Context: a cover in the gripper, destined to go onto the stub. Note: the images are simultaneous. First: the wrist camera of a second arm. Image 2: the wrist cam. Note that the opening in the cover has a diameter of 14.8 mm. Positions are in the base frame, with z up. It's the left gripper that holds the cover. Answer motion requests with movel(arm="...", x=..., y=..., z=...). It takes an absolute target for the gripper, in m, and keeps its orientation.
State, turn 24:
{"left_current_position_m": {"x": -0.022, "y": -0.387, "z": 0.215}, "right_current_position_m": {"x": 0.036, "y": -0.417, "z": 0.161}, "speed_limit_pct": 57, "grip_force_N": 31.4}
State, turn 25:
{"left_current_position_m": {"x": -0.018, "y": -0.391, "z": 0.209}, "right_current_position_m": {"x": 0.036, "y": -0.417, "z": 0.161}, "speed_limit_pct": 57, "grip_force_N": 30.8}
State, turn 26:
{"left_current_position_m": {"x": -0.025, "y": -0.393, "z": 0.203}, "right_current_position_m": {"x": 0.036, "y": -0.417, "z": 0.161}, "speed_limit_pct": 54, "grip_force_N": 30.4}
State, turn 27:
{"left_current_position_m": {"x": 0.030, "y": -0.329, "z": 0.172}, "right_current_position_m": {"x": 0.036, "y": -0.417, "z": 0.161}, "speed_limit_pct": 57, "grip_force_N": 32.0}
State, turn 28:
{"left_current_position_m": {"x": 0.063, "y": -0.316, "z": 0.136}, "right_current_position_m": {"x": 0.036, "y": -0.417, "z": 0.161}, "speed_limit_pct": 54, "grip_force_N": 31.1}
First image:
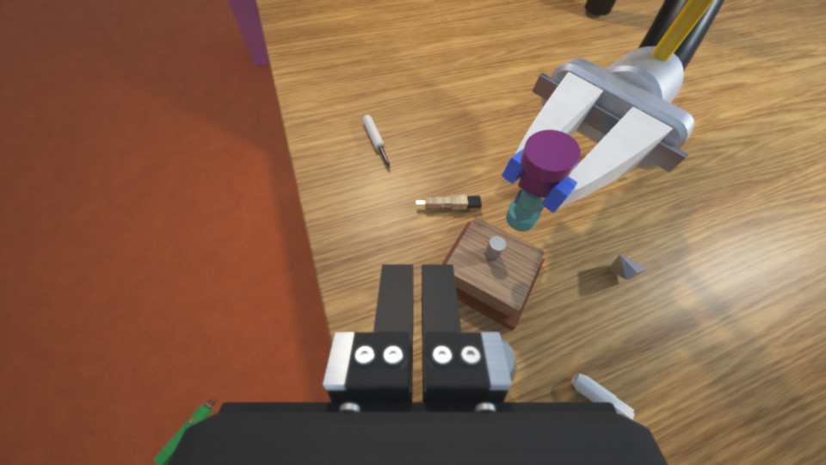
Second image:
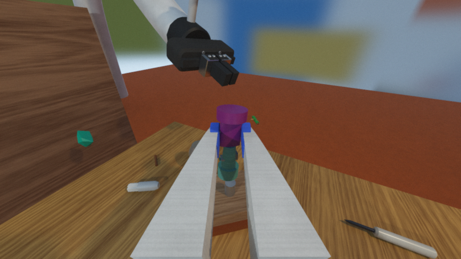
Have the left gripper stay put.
movel(arm="left", x=0.063, y=-0.316, z=0.136)

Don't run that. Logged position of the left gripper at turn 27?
{"x": 0.030, "y": -0.329, "z": 0.172}
